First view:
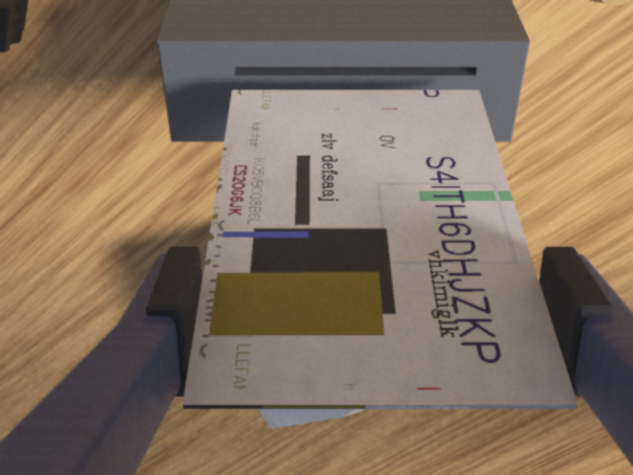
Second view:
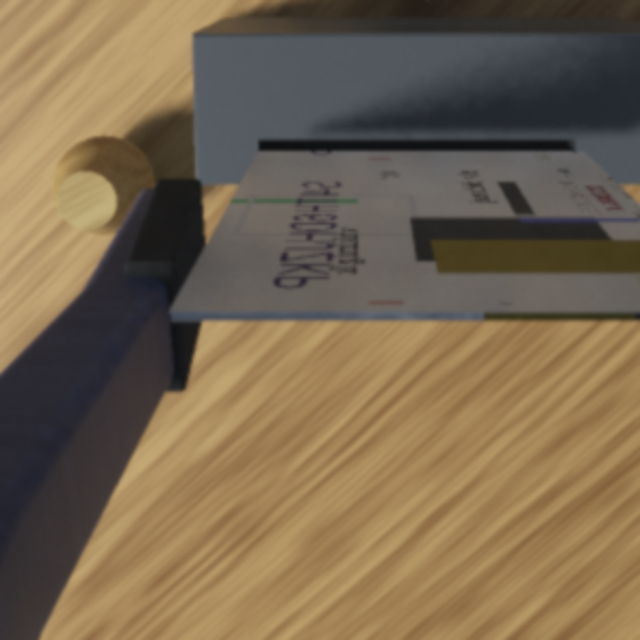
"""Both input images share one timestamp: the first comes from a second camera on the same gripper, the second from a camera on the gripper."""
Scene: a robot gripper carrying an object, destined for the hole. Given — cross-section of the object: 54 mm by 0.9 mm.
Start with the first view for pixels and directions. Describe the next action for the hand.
It's lined up and straight, so slide it straight in.

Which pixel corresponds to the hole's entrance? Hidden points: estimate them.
(355, 71)

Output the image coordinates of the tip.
(355, 91)

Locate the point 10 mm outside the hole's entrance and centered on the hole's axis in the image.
(357, 93)

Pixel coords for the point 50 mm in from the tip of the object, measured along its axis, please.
(366, 238)

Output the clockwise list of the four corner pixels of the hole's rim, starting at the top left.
(234, 66), (476, 66), (475, 75), (235, 75)

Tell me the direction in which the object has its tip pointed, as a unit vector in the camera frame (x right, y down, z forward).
[0.00, -0.64, 0.77]

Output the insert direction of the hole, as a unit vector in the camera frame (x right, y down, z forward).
[0.00, -0.64, 0.77]

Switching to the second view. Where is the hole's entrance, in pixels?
(416, 145)

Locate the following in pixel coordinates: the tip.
(420, 153)

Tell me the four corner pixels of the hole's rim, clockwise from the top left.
(258, 139), (575, 139), (574, 151), (259, 151)

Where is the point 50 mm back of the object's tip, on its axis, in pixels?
(438, 224)

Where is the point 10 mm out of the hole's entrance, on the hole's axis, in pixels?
(419, 155)

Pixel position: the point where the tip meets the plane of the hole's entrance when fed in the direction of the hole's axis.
(418, 144)

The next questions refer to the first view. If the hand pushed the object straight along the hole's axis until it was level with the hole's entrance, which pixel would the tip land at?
(354, 71)
